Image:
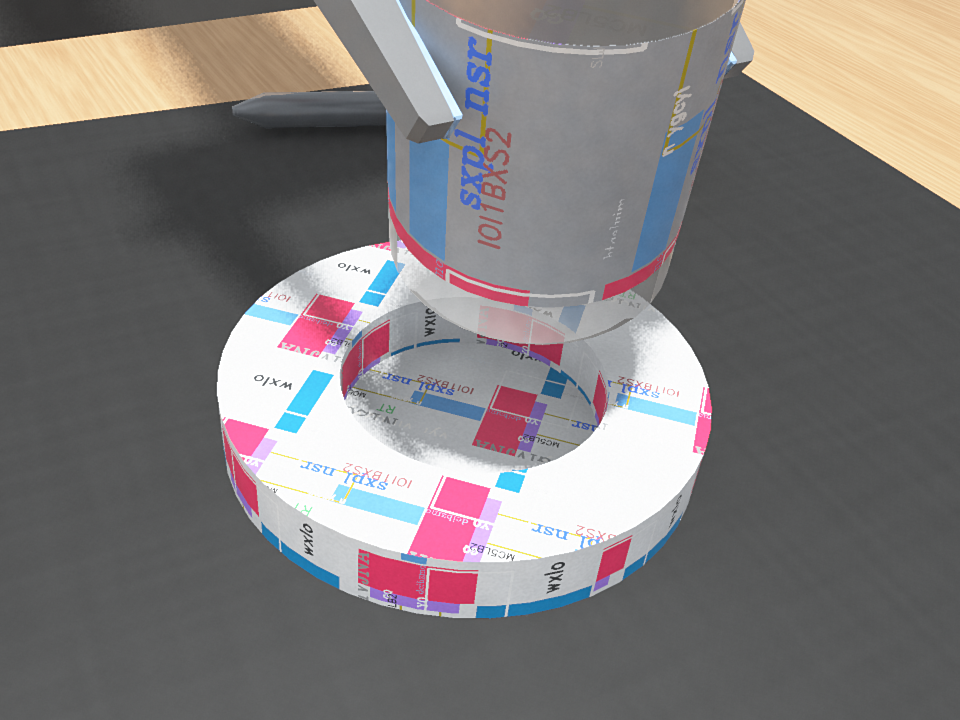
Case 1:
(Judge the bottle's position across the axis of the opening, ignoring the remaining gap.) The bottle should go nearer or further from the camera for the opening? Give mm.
Nearer, 0.9 mm.
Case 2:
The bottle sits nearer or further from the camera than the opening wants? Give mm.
Further, 0.9 mm.
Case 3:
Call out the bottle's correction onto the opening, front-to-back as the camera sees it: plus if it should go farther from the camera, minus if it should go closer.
-0.9 mm
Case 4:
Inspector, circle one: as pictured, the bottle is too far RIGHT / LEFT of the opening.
Right
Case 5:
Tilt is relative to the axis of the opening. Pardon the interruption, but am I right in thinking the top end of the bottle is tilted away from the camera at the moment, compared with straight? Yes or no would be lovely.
No
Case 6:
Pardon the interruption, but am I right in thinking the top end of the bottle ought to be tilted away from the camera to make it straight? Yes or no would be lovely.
Yes
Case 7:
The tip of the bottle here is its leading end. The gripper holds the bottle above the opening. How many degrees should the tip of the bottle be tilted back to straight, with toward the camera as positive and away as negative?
+11.4°
